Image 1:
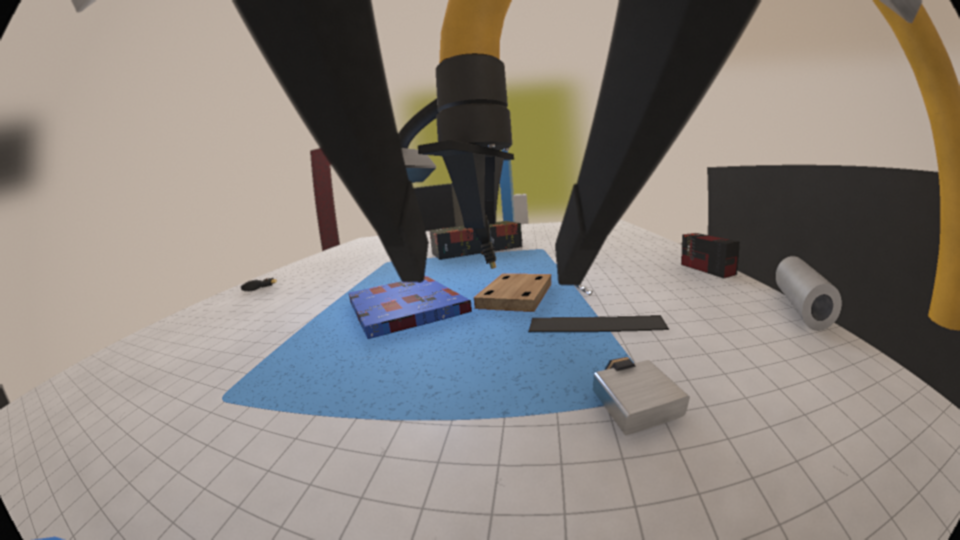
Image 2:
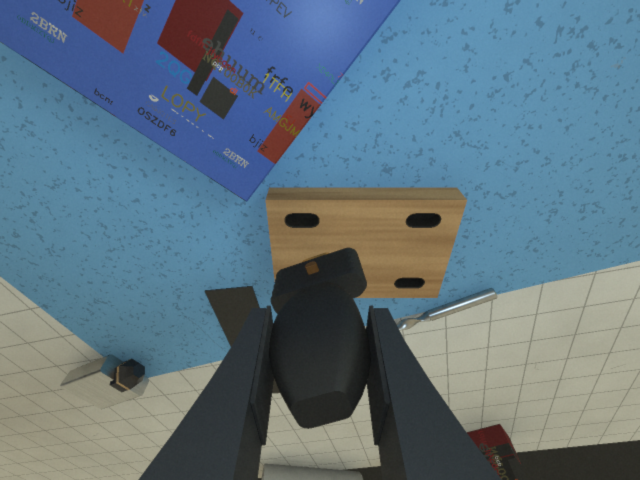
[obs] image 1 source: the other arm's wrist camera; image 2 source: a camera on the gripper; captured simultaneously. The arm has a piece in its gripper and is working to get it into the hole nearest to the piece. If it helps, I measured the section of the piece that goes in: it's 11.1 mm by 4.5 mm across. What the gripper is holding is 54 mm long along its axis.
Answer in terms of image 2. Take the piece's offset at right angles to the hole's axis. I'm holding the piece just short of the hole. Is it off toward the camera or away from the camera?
It's off away from the camera.

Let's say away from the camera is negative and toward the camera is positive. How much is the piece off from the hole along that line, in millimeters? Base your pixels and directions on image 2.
-3.1 mm

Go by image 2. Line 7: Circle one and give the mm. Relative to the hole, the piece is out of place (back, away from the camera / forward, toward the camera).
Back, away from the camera, 3.1 mm

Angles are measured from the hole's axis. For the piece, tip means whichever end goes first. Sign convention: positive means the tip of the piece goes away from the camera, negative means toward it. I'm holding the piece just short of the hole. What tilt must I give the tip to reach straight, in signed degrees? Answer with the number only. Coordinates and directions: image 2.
-14

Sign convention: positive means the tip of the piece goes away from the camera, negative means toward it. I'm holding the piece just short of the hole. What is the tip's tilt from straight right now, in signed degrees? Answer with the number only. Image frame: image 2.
14

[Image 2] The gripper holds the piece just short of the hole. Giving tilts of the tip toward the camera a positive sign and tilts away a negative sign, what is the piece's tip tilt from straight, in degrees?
-14°

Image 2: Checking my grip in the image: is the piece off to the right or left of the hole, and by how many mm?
Right, 5.9 mm

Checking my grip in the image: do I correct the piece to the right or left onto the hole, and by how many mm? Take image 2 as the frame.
Left, 5.9 mm

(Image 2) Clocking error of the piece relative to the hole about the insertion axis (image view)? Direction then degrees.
CCW 19 deg

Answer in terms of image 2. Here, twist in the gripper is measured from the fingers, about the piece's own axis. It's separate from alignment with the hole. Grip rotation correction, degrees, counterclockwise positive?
-19°
